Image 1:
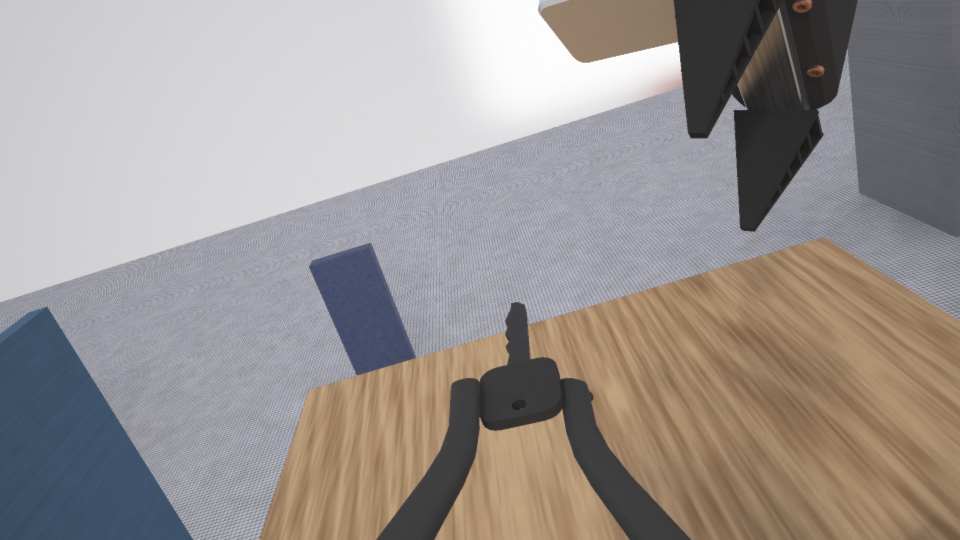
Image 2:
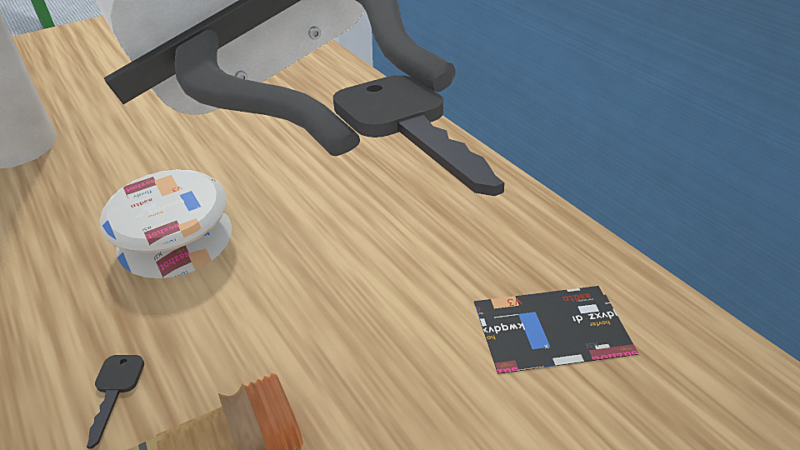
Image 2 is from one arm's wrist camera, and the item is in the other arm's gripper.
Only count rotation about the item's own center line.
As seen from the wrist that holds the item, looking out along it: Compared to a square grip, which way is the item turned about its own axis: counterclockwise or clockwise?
Counterclockwise

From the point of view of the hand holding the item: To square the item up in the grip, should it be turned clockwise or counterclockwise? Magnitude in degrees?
Clockwise, 17.2 degrees

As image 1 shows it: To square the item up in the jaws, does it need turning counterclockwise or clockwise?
Clockwise

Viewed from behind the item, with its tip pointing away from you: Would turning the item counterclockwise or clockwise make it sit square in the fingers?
Clockwise
